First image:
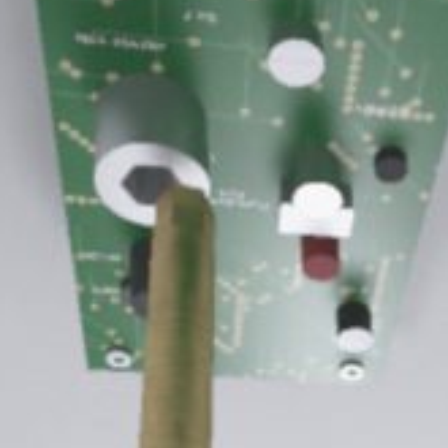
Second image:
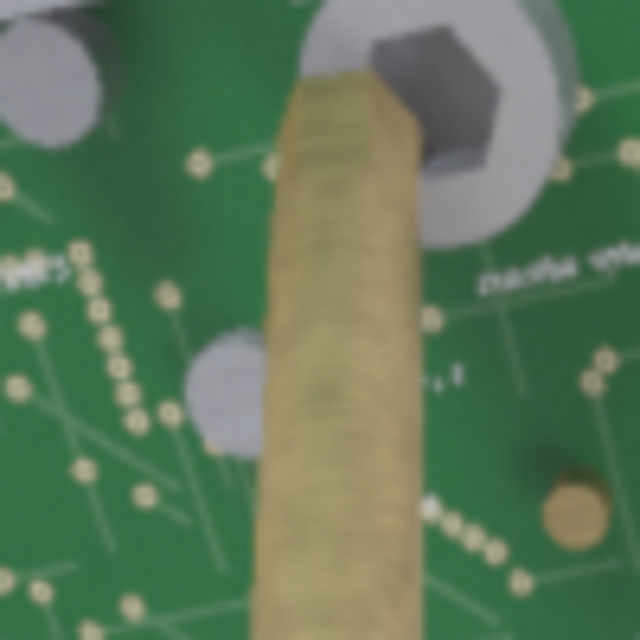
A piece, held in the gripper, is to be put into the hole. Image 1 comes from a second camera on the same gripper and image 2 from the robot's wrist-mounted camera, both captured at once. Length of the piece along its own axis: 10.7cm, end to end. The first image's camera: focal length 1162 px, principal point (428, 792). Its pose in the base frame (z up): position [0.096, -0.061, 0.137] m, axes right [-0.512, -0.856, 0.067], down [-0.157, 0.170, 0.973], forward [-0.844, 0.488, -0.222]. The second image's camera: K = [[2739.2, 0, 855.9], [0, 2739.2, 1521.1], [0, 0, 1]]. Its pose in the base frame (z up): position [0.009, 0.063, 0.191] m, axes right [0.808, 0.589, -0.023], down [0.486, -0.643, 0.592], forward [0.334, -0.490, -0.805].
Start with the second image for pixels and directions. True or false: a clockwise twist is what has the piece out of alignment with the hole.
True
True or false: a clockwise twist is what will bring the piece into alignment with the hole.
False
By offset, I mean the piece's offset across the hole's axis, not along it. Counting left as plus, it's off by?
4 mm
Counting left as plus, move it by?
-4 mm
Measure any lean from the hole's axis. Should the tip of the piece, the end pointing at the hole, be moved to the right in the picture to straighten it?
Yes
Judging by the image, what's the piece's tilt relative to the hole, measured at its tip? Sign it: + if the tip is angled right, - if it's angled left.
-6°
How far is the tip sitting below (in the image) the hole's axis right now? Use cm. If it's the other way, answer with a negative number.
0.1
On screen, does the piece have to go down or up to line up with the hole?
Up
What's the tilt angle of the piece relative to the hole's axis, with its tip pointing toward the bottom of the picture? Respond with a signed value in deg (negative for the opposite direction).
-20
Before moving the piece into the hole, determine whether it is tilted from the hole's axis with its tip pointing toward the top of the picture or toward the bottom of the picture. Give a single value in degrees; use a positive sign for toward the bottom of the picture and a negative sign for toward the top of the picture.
-20
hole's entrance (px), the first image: (152, 186)
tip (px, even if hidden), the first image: (186, 208)
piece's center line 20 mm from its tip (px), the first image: (181, 303)
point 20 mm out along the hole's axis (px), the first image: (155, 328)
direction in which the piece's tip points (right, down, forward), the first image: [-0.09, -0.83, 0.55]
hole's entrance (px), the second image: (429, 105)
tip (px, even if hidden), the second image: (348, 128)
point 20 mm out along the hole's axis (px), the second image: (366, 179)
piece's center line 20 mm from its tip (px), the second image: (344, 352)
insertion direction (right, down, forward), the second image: [0.02, -0.59, 0.81]
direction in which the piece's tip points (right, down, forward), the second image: [-0.09, -0.83, 0.55]
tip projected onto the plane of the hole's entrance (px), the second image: (357, 119)
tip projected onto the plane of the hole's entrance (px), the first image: (185, 189)
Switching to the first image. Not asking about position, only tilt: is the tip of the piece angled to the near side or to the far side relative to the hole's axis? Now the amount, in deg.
21° to the far side
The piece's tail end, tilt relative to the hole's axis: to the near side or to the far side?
near side
